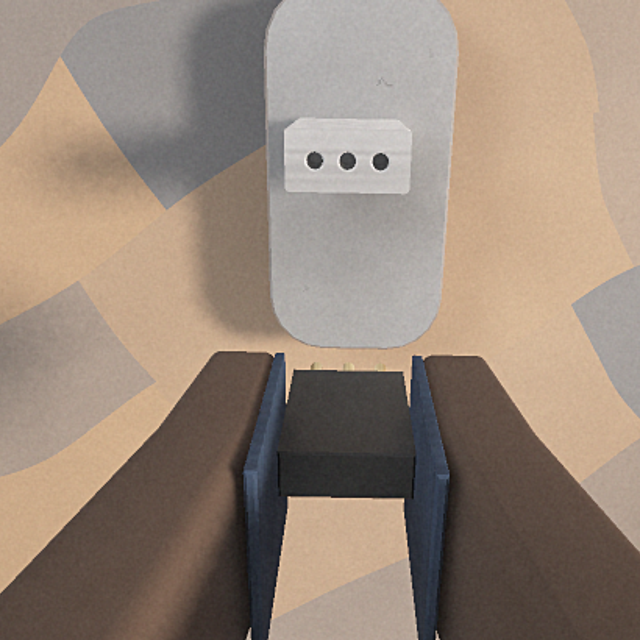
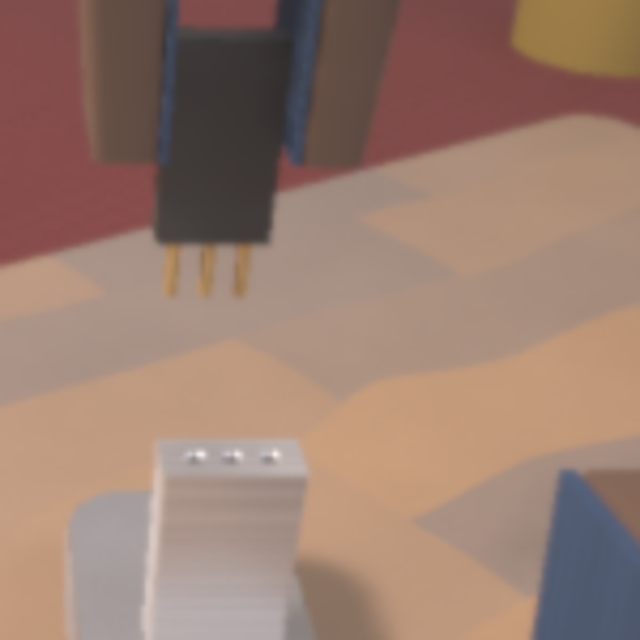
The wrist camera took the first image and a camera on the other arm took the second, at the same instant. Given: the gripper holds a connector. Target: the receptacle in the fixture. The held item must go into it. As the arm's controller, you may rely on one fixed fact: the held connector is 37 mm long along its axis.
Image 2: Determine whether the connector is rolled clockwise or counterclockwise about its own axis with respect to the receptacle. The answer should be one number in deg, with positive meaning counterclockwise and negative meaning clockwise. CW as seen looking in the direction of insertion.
0.0

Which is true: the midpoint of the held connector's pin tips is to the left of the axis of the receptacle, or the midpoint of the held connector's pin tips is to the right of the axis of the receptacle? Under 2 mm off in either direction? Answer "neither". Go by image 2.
Left

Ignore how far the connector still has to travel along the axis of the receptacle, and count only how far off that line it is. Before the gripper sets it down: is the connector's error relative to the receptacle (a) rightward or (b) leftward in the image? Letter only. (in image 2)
b

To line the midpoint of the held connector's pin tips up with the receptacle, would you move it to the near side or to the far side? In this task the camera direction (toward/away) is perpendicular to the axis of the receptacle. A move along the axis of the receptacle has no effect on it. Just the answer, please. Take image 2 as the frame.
Near side
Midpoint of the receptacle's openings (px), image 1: (347, 161)
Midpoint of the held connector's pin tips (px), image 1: (348, 368)
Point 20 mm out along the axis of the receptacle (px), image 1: (346, 176)
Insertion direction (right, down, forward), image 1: [0.01, -0.43, 0.90]
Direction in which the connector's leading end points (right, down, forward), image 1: [0.01, -0.44, 0.90]
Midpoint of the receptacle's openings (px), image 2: (232, 457)
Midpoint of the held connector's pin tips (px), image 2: (204, 294)
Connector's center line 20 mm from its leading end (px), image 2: (217, 159)
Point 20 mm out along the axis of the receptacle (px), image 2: (247, 320)
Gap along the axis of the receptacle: 8.8 mm
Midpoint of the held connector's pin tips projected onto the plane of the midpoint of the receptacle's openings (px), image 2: (199, 349)
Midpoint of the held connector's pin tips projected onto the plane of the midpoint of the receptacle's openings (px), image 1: (348, 350)
